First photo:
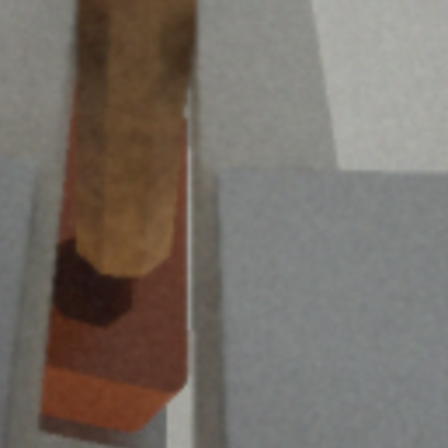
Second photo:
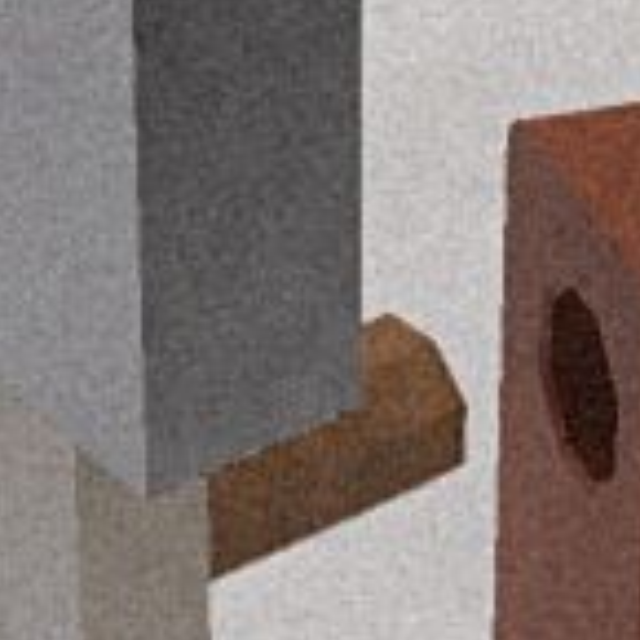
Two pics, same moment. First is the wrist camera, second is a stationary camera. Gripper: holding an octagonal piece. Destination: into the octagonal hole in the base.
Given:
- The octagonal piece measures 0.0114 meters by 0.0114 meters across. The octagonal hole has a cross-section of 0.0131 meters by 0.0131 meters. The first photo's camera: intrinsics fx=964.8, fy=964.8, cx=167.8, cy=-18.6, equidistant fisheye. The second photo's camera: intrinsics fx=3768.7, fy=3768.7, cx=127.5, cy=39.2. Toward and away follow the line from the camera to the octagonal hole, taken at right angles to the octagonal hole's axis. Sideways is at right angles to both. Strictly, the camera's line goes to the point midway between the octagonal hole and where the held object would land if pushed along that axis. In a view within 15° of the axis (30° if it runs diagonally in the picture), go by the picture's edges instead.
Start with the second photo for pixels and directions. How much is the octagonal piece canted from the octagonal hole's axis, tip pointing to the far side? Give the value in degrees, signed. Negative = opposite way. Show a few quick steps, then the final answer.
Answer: If it were straight, the octagonal piece would be seen about 73° from end-on
It's seen about 57° from end-on
Its rear end leans 73 - 57 = 16° to the near side, so its tip points to the far side
So: 16
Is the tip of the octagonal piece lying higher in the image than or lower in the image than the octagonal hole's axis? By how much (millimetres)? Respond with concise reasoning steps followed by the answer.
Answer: Tip at (412,397), octagonal hole at (577,385)
Gap along the axis ≈ 11.9 mm
Pushed straight in, it lands at (575,369)
Its miss has a component of 16.2 px toward the top of the picture
Scale that way ≈ 14.57 px/mm
Offset = 16.2 / 14.57 = 1.1 mm
So: Higher, 1.1 mm
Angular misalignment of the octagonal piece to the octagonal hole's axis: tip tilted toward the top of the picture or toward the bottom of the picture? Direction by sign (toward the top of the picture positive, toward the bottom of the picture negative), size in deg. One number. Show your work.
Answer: Tip at (412,397)
10 mm back along its center line: (296,448)
If it were straight, that would be at (272,421)
The difference has a component of 30.4 px toward the bottom of the picture
At about 14.94 px/mm, that's 30.4 / 14.94 = 2.0 mm
Its rear end leans asin(2.0 / 10) = 12° that way, so its tip points toward the top of the picture
So: 12
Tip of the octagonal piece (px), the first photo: (124,238)
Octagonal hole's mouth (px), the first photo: (87,278)
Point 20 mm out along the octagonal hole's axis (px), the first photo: (147,193)
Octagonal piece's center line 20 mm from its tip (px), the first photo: (129,127)
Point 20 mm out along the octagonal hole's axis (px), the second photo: (301,433)
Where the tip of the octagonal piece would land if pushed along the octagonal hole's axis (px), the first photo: (90,286)
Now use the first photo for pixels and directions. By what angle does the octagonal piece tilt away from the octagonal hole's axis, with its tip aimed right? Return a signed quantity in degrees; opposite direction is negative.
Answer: 19
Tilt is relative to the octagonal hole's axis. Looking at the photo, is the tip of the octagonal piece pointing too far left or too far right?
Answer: It's pointing too far right.
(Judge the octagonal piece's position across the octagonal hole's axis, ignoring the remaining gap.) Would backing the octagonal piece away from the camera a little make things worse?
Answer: No
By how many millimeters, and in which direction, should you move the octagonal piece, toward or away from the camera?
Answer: 0.8 mm away from the camera
